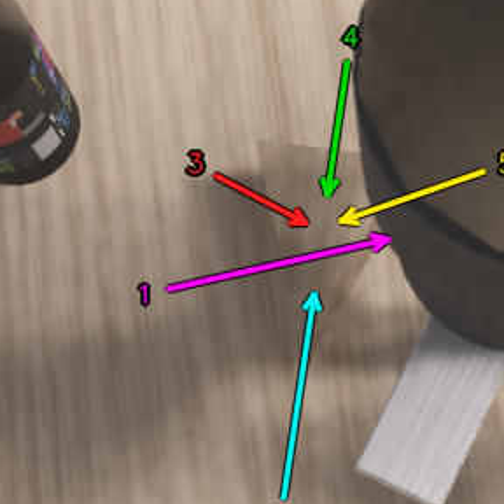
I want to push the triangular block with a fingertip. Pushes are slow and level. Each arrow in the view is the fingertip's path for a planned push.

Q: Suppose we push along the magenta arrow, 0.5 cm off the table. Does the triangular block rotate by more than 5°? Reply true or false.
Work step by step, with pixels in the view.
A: The push goes from (169, 289) to (387, 239).
In the view, it goes mostly right.
The center of mass is at (324, 227). Projected to the push's height, it's at (326, 236).
The push's line passes below the center of mass.
Pushing right, below the center of mass, turns it counterclockwise.
Answer: true
